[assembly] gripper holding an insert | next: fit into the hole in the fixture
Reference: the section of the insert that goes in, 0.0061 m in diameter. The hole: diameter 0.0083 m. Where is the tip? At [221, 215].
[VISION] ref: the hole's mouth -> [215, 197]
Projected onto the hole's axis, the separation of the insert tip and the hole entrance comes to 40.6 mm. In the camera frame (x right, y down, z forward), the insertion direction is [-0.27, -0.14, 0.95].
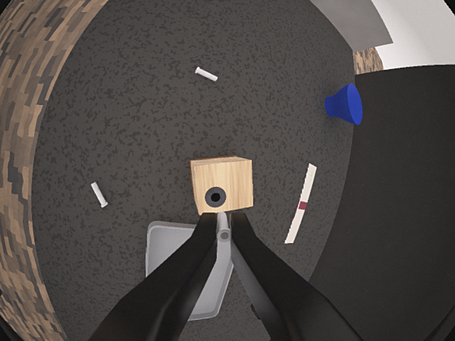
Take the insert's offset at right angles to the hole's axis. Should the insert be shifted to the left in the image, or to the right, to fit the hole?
It should be shifted to the right.

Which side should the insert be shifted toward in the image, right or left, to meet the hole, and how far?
Right, 4.7 mm
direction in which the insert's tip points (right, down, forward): [-0.09, -0.16, 0.98]

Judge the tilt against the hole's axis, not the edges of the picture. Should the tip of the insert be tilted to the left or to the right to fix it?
The tip should be tilted to the left.
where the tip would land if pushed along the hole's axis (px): [210, 197]
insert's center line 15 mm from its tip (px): [223, 225]
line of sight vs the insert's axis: 24°
